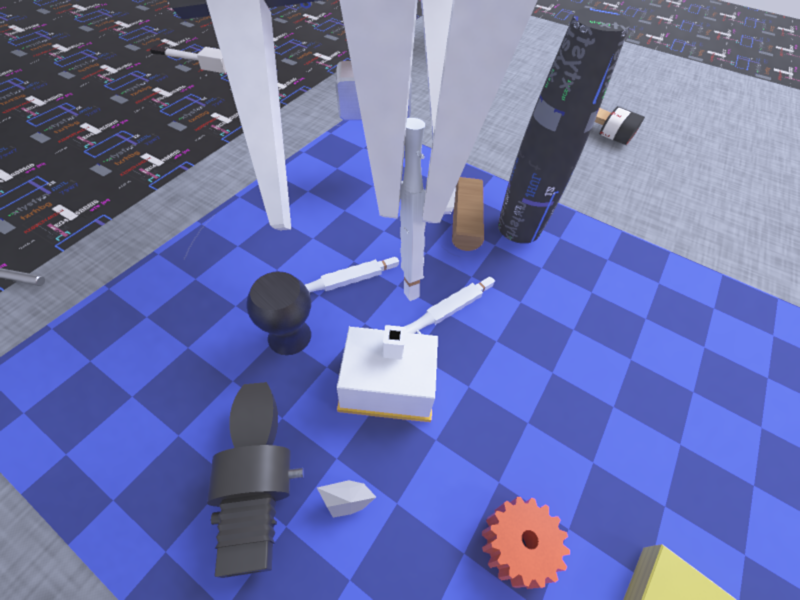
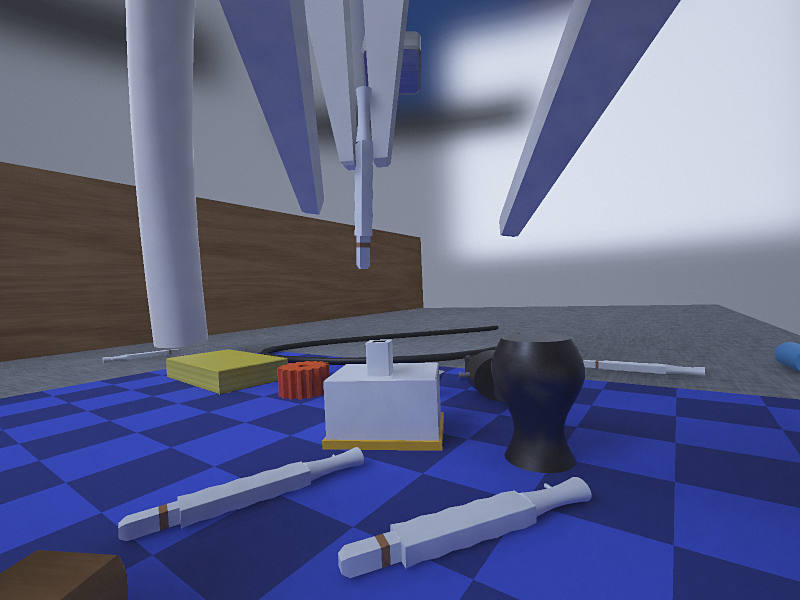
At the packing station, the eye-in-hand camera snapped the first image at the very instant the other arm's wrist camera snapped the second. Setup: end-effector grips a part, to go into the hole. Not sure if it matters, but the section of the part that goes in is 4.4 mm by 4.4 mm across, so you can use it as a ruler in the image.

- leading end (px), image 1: [411, 297]
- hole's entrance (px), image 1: [394, 335]
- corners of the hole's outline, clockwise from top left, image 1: [389, 329], [400, 331], [399, 340], [388, 339]
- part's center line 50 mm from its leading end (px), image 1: [412, 184]
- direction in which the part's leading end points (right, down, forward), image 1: [0.01, 0.69, 0.73]
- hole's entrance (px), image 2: [379, 341]
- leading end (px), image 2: [363, 268]
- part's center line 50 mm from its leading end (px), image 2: [363, 140]
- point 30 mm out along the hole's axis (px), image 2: [375, 268]
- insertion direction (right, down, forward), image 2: [0.04, 1.00, 0.03]
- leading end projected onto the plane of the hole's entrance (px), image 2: [366, 341]
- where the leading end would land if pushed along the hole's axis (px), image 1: [406, 336]
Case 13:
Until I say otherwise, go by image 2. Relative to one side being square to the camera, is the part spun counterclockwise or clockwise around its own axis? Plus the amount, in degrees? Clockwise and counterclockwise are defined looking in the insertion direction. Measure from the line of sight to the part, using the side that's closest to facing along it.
Unclear from this view: somewhere between 8 degrees clockwise and 36 degrees counterclockwise. I'd look again from closer, or from another side.
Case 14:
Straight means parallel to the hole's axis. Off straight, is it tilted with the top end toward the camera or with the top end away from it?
Top toward
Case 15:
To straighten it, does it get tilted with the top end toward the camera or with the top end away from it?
Top away
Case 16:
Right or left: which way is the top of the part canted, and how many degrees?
Right, 3 degrees
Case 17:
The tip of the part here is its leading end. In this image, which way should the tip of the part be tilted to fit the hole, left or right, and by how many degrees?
Right, 3 degrees
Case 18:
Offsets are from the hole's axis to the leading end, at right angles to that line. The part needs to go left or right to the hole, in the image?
Right
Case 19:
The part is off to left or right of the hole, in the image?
Left
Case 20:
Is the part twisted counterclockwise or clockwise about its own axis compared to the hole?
counterclockwise
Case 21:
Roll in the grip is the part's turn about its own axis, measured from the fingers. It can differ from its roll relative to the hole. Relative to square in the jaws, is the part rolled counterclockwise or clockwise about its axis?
counterclockwise
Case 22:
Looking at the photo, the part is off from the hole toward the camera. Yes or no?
No
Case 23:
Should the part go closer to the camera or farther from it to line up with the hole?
Closer
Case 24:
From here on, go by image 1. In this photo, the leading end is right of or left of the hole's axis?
right
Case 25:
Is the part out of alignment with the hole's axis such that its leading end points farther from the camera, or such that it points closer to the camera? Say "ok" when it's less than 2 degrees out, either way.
closer
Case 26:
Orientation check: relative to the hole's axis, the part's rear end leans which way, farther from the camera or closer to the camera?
farther
